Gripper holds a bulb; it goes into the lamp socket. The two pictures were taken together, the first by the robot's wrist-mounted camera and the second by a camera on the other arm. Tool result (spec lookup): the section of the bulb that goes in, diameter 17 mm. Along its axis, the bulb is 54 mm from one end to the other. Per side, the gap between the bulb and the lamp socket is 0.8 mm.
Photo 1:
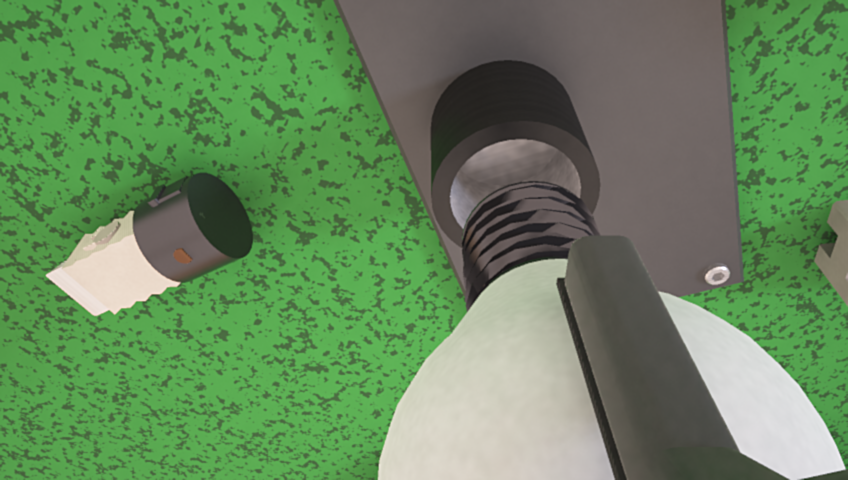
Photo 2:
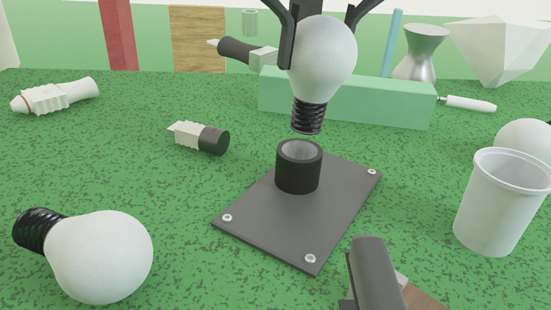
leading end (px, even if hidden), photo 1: (526, 236)
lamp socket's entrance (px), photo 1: (515, 196)
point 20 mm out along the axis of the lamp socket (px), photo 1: (533, 292)
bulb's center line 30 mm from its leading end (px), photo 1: (576, 426)
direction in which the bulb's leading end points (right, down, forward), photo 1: [-0.01, -0.55, 0.84]
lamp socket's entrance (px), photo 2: (299, 149)
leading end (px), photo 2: (305, 127)
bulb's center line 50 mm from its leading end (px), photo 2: (325, 25)
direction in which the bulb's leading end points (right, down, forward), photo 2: [-0.13, 0.85, 0.50]
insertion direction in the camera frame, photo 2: [-0.06, 0.83, 0.55]
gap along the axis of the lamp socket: 12.2 mm
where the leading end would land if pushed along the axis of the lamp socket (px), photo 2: (302, 148)
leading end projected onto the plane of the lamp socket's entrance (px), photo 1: (515, 183)

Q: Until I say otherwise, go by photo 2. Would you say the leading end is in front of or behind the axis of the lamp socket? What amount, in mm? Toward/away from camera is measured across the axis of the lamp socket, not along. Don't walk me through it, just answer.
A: behind, 1.6 mm

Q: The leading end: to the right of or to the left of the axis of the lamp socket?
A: right

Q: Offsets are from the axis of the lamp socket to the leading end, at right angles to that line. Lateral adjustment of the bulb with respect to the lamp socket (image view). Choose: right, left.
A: Left

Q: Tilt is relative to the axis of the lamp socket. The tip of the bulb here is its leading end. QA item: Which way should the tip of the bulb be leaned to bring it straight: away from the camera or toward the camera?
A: The tip should be leaned 3° away from the camera.

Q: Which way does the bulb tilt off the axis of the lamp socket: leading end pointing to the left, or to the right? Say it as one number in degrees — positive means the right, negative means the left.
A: -4

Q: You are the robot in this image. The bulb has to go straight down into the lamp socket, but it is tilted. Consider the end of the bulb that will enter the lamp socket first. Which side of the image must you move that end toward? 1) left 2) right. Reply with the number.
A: 2

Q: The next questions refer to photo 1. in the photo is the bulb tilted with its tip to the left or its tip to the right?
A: left

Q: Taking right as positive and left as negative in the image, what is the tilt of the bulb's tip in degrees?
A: -2°
